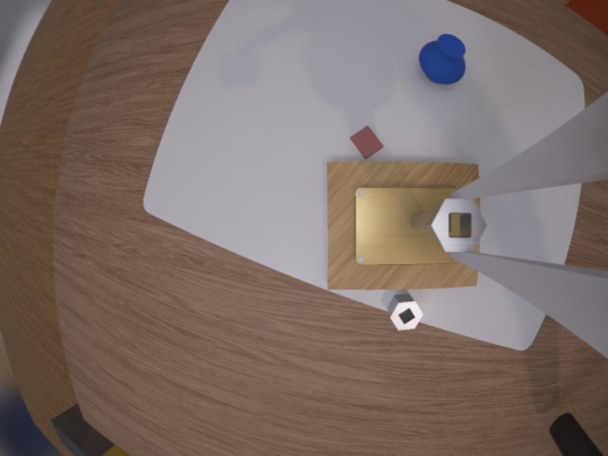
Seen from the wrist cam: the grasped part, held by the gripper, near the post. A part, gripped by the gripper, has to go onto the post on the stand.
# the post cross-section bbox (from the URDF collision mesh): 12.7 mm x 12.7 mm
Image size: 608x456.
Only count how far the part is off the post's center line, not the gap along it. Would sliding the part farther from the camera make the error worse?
Yes
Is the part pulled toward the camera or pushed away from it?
pushed
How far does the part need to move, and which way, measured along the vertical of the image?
1.1 mm toward the top
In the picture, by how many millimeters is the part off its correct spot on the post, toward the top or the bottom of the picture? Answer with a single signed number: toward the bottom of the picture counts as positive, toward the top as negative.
+1.1 mm
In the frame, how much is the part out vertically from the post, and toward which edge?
1.1 mm, toward the bottom edge
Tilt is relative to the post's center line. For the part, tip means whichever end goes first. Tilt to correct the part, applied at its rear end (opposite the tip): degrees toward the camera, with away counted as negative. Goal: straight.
-10.0°
